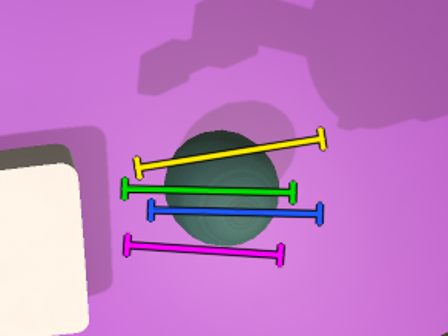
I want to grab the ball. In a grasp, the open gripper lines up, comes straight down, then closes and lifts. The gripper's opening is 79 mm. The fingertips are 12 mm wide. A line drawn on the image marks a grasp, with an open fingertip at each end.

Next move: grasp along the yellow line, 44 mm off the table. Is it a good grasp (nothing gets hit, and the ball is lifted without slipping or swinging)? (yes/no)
no
